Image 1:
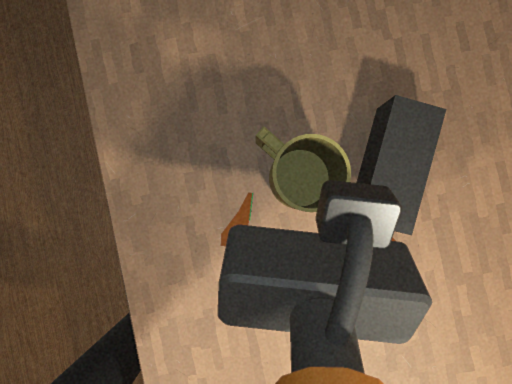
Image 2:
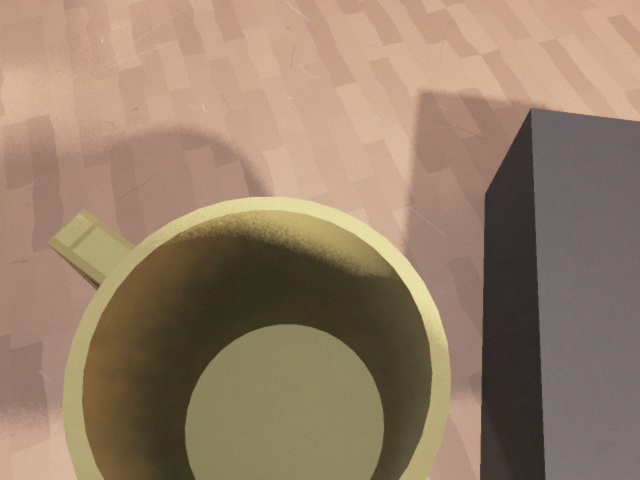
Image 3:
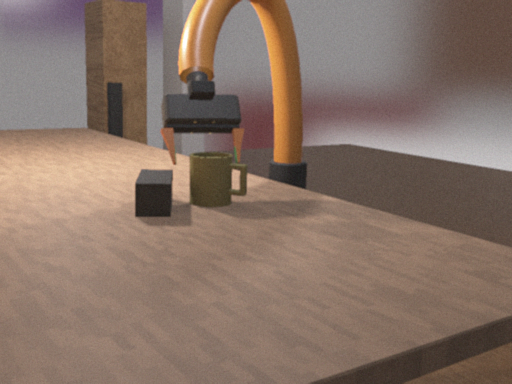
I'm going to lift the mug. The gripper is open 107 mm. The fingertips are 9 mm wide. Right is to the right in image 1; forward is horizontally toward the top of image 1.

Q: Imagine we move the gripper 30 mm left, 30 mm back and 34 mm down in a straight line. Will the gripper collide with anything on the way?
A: No
